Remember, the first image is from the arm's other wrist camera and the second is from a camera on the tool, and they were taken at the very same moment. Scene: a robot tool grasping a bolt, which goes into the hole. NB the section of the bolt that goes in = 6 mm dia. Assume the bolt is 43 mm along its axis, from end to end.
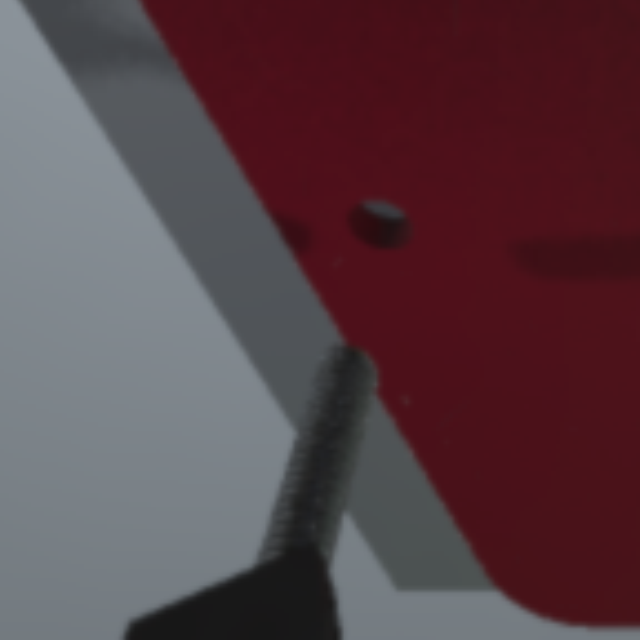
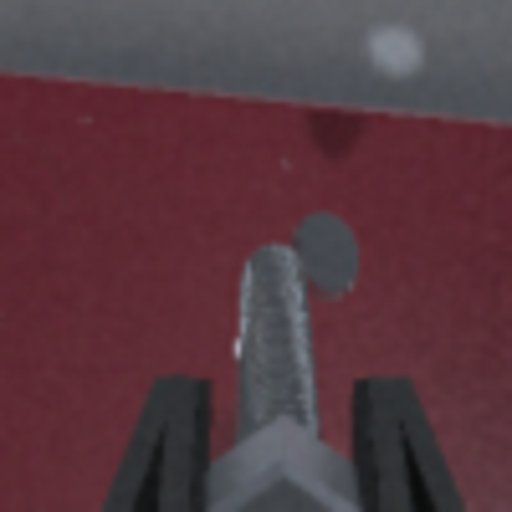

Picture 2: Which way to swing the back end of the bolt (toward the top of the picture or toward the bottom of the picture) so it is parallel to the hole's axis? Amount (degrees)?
up, 6°
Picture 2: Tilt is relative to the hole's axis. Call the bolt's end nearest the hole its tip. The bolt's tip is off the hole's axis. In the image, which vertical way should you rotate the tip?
Down
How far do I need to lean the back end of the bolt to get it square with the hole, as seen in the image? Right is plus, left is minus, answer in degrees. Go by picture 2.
-16°
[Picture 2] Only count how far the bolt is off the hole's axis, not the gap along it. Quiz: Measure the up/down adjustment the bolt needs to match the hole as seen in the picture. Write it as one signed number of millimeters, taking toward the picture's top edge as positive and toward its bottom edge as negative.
-1.1 mm
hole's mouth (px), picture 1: (380, 225)
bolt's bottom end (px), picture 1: (349, 370)
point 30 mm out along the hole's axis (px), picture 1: (321, 532)
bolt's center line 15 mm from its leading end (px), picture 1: (311, 500)
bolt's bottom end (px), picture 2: (273, 281)
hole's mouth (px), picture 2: (323, 256)
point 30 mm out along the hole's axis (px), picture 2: (237, 349)
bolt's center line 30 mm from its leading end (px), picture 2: (279, 459)
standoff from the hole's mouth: 15.0 mm
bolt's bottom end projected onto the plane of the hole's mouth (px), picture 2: (312, 242)
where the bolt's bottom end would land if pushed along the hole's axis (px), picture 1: (375, 234)
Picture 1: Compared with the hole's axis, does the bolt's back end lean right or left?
left
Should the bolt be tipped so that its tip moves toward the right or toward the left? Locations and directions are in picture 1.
Its tip should move toward the left.
